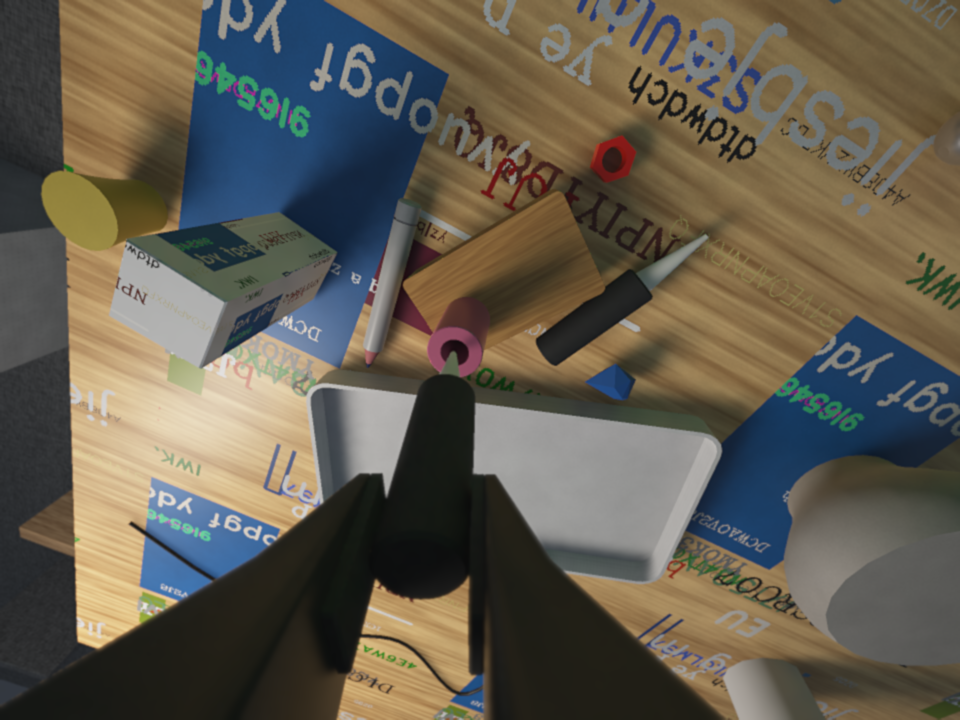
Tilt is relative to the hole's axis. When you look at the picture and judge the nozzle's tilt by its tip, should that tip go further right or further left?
The tip should go further right.
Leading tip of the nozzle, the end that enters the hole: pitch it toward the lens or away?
Toward the lens
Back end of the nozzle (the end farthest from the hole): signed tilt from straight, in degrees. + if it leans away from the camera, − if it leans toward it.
-2°
